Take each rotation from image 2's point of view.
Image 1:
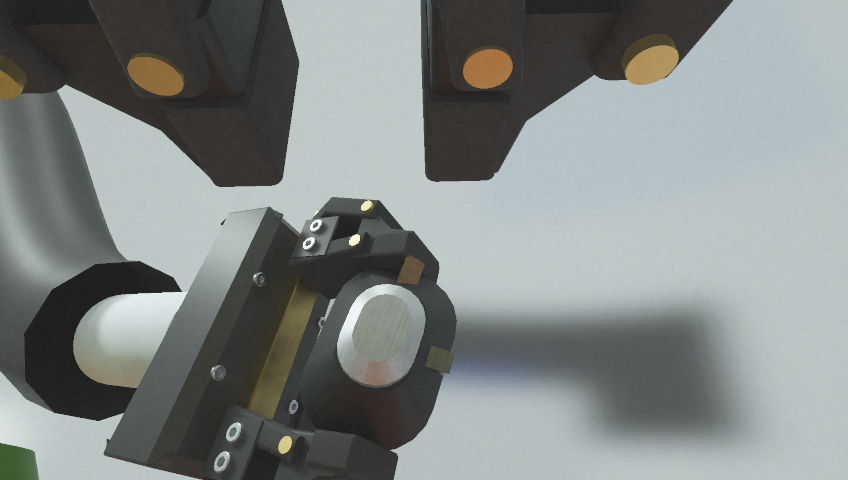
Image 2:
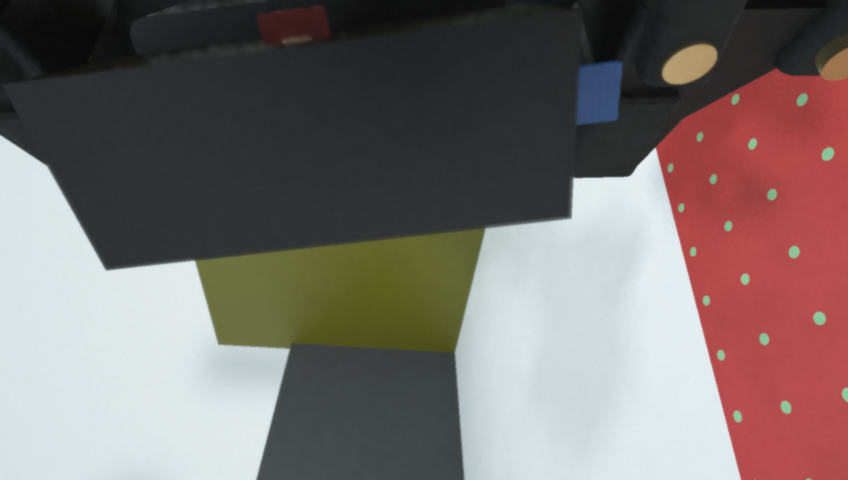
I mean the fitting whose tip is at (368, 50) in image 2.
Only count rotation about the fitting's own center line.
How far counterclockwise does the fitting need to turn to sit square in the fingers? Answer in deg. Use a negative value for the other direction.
-6
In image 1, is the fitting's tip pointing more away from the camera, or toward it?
Toward
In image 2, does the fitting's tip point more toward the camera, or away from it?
Away
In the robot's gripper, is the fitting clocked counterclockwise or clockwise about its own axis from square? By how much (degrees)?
6° counterclockwise
